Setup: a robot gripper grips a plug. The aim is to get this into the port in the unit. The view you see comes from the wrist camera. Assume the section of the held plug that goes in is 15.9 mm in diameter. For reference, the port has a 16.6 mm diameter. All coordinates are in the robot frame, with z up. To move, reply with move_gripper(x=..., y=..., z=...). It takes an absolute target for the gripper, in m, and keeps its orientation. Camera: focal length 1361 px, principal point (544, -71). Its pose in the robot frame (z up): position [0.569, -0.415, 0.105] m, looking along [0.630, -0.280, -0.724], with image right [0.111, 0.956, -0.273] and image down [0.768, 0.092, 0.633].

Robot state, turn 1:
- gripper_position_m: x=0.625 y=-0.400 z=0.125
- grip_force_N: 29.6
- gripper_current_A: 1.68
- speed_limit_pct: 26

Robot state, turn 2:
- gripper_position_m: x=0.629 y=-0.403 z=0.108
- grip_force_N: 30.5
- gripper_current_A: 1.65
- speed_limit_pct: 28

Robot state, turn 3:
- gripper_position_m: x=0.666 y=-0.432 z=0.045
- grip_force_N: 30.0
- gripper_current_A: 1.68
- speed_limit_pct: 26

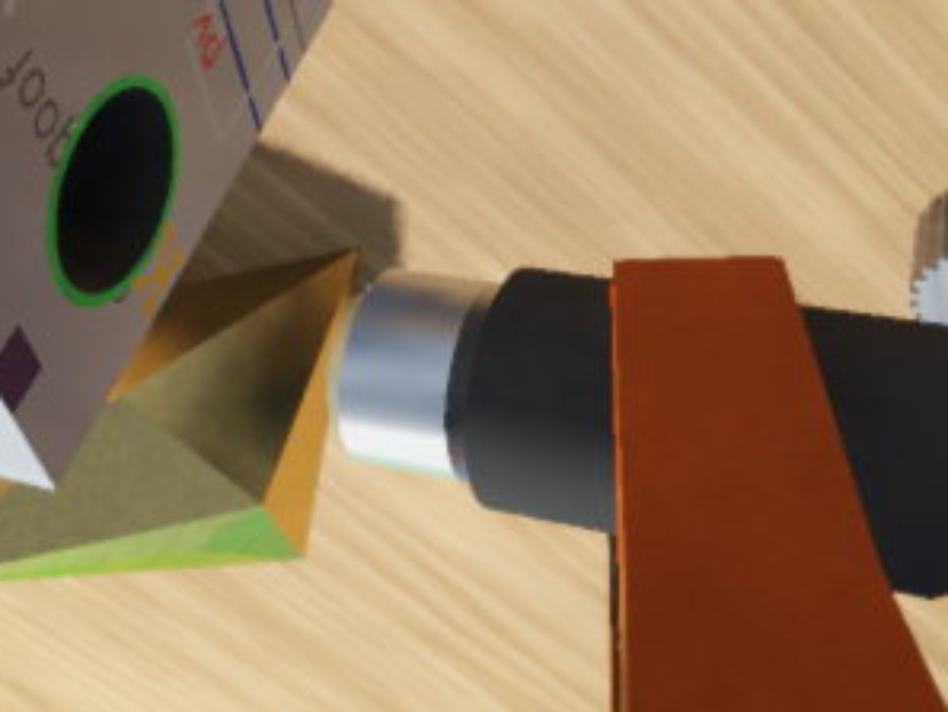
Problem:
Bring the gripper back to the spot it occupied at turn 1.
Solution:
move_gripper(x=0.625, y=-0.400, z=0.125)

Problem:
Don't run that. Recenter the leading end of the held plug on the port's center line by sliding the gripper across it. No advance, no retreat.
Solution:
move_gripper(x=0.648, y=-0.431, z=0.045)
